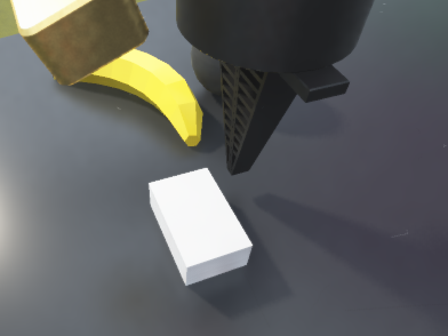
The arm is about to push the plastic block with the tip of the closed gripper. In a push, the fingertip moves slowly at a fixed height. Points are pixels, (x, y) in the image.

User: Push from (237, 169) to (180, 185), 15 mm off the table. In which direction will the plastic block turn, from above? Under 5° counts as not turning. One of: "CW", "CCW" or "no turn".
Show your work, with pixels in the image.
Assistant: In the image, it goes mostly left.
The center of mass is at (197, 223). Projected to the push's height, it's at (197, 218).
The push's line passes above the center of mass.
Pushing left, above the center of mass, turns it counterclockwise.
Answer: CCW
